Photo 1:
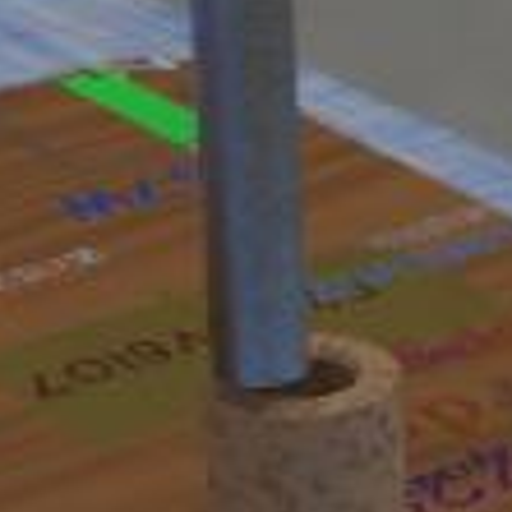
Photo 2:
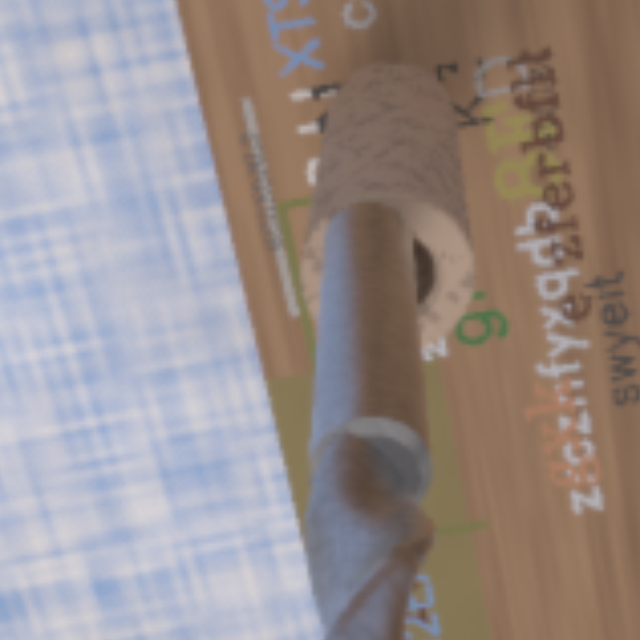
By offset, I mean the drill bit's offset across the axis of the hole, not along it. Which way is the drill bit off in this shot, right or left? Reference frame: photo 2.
It's off to the left.
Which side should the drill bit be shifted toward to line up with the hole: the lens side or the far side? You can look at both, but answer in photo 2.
the far side
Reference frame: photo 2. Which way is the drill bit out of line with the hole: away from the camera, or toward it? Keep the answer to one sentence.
It is out of line toward the camera.
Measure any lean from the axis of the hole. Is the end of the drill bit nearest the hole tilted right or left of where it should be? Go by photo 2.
left
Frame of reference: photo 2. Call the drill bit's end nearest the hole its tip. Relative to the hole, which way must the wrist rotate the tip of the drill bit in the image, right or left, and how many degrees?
Right, 1.6 degrees
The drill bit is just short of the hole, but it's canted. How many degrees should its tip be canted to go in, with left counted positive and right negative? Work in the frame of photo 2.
-1.6°
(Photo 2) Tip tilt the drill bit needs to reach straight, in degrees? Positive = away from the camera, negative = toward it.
+1.6°
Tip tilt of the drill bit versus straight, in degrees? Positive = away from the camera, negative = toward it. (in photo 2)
-1.6°
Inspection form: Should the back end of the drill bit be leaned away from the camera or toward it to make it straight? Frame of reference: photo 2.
The back end should be leaned 1.6° toward the camera.
